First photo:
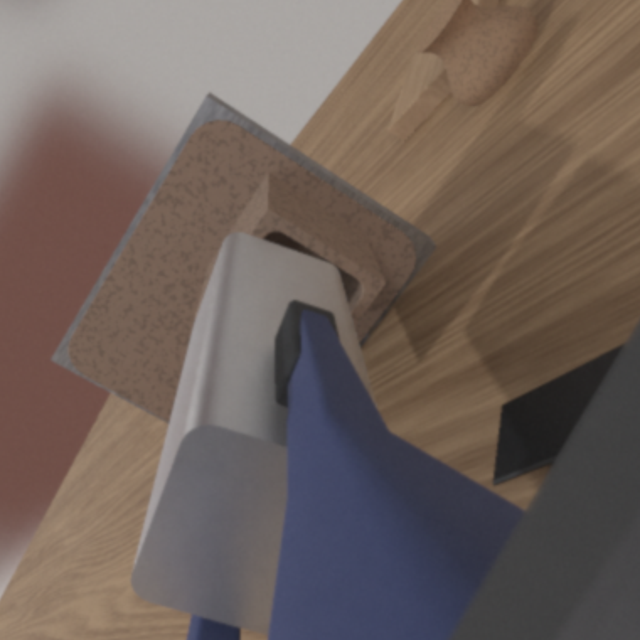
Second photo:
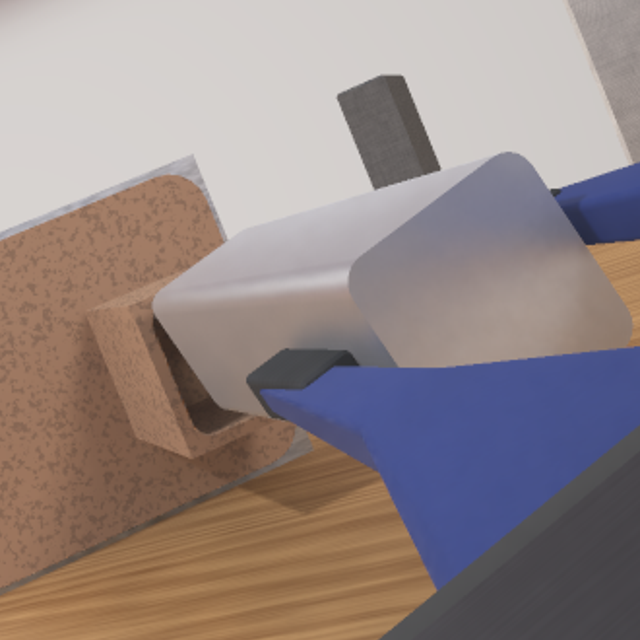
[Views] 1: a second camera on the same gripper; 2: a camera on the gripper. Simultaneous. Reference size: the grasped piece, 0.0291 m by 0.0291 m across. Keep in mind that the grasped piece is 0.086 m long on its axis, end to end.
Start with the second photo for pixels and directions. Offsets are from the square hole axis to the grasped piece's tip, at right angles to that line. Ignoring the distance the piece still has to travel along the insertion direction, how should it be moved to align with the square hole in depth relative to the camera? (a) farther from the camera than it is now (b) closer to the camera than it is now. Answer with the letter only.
a

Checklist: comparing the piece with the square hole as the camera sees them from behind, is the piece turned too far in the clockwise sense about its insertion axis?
No
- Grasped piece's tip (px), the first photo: (265, 302)
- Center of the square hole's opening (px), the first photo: (289, 302)
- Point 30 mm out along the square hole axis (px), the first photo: (292, 352)
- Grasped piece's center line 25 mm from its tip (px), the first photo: (265, 346)
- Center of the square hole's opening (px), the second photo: (234, 350)
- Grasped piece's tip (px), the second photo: (240, 318)
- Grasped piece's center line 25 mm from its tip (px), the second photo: (289, 315)
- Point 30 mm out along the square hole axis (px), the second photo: (290, 352)
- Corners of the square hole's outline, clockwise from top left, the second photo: (148, 313), (267, 262), (318, 386), (199, 439)
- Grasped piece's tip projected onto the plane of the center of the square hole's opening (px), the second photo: (222, 319)
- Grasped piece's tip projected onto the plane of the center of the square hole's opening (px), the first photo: (266, 287)
